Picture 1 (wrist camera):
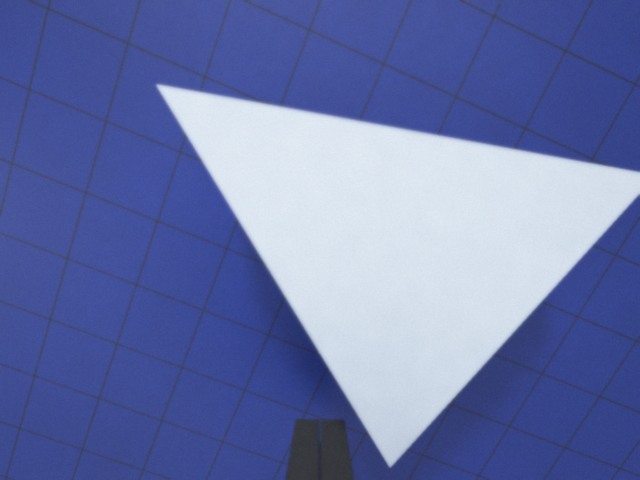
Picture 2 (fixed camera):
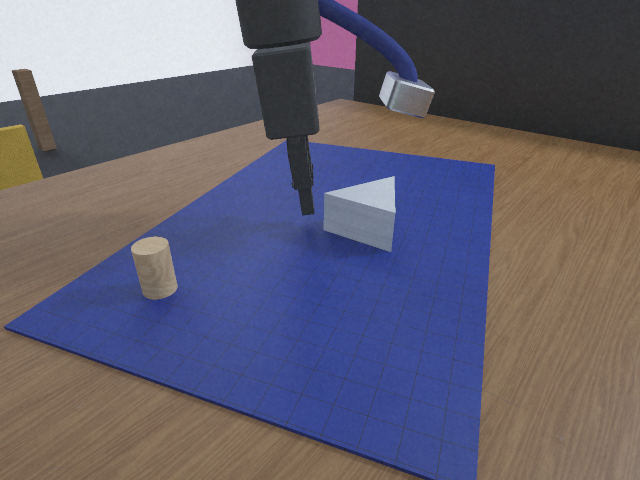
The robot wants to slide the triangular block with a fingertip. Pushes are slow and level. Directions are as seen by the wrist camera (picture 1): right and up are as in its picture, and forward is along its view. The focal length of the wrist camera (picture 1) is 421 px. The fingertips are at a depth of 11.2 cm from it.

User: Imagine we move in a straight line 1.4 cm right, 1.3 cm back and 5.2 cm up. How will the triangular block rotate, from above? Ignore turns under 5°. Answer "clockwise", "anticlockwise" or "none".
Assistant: anticlockwise

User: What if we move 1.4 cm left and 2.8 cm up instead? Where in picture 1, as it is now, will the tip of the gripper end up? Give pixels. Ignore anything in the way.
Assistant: (267, 331)

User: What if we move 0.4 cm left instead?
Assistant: (304, 436)

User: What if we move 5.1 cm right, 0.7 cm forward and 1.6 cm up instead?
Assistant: (500, 368)
